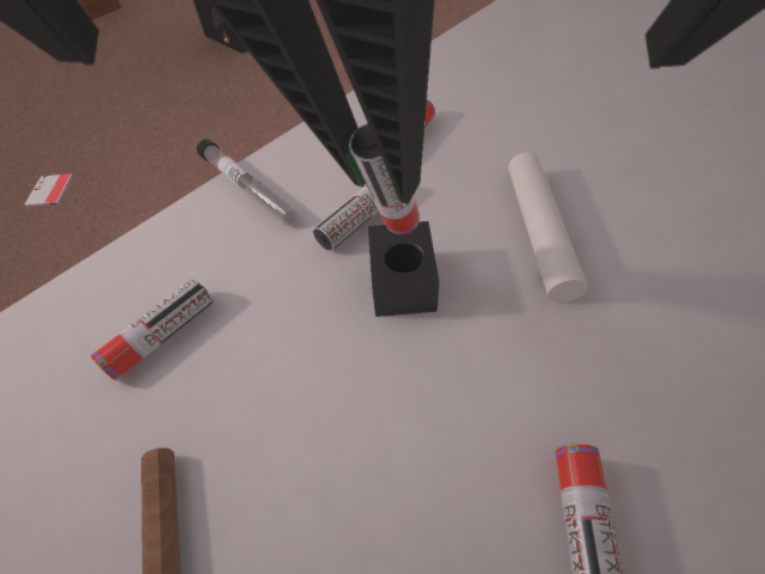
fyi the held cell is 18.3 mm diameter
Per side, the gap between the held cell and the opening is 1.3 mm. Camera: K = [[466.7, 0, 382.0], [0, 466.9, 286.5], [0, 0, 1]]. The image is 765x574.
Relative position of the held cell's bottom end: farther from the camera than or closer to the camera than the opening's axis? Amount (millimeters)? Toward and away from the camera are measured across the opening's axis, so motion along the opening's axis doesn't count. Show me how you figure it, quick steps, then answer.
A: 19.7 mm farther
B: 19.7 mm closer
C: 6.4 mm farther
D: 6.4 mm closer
Tip at x=402, y=218, opening at x=403, y=256
Gap along the axis ≈ 22.5 mm
Pushed straight in, it lands at x=403, y=248
Its miss has a component of 8.8 px farther from the camera
Scale that way ≈ 1.37 px/mm
Offset = 8.8 / 1.37 = 6.4 mm
So: C
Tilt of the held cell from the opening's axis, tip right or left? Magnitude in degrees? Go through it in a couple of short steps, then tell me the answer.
Tip at x=402, y=218
50 mm back along its center line: x=380, y=162
If it were straight, that would be at x=400, y=135
The difference has a component of 20.4 px left
At about 2.36 px/mm, that's 20.4 / 2.36 = 8.6 mm
Its upper end leans asin(8.6 / 50) = 10° that way, so its tip points right
So: Right, 10 degrees
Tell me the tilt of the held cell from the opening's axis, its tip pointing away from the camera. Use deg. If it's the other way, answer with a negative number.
+17
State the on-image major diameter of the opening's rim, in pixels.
38 px
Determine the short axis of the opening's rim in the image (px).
29 px
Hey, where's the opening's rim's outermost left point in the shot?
x=384, y=257
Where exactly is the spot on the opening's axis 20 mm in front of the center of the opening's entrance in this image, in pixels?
x=403, y=231
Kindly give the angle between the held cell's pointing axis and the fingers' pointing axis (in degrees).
0 degrees
